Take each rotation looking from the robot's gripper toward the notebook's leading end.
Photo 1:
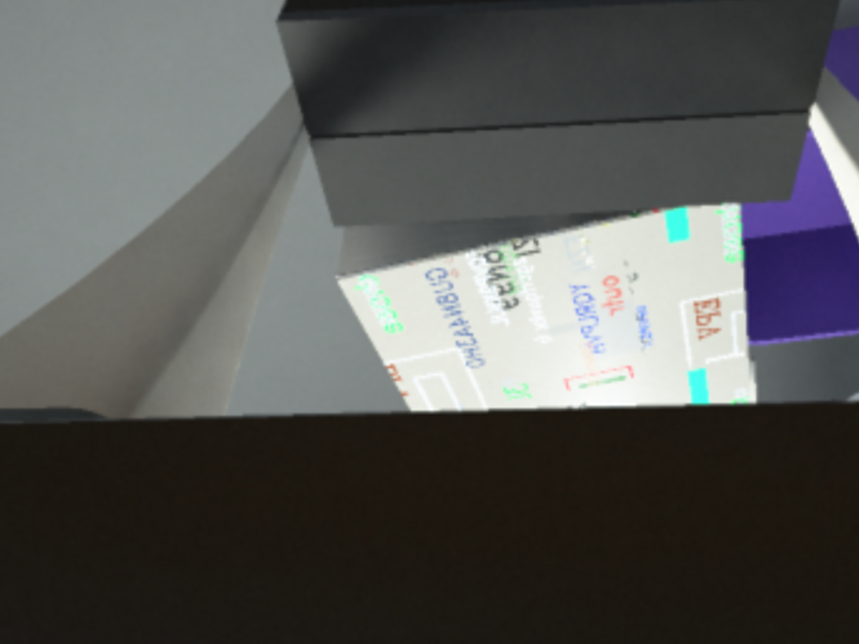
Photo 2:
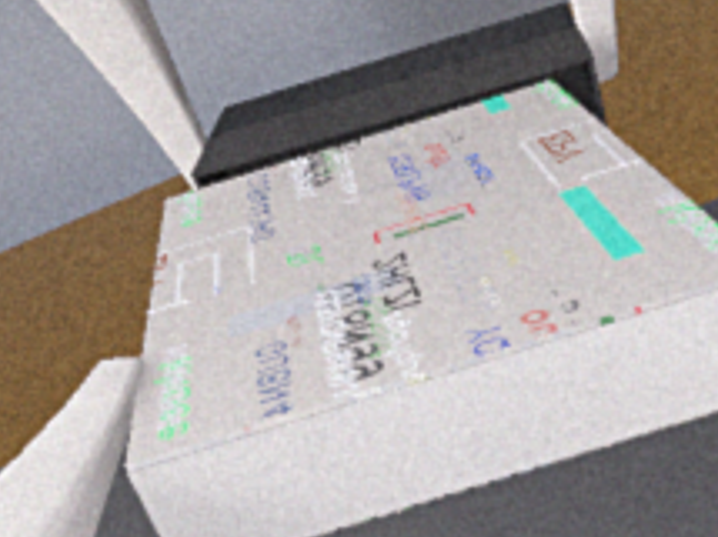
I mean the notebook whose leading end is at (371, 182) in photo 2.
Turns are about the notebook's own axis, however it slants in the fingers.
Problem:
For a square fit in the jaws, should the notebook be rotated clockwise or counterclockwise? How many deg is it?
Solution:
13° clockwise
